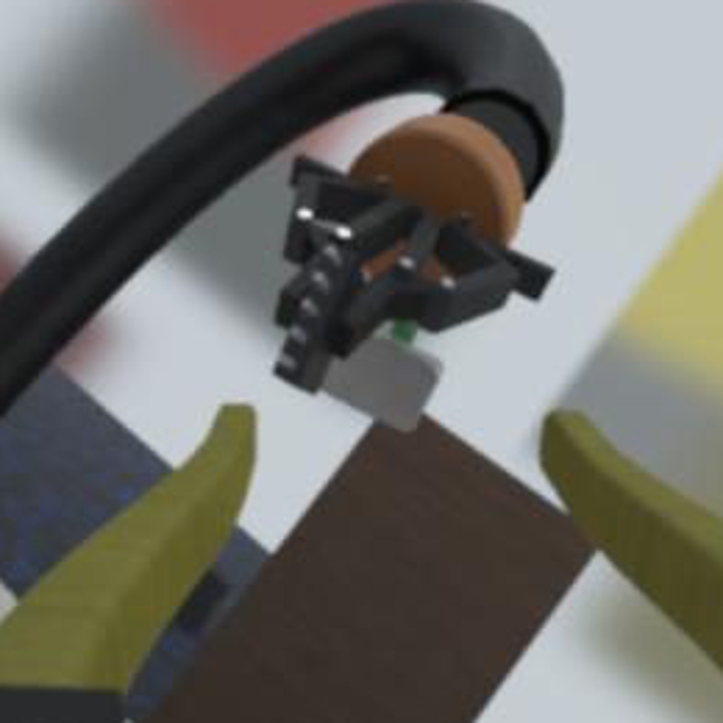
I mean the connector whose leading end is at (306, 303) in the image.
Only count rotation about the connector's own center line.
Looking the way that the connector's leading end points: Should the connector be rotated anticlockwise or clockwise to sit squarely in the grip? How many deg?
Anticlockwise, 6°
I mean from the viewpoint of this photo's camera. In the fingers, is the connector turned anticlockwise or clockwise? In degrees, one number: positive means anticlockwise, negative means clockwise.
6
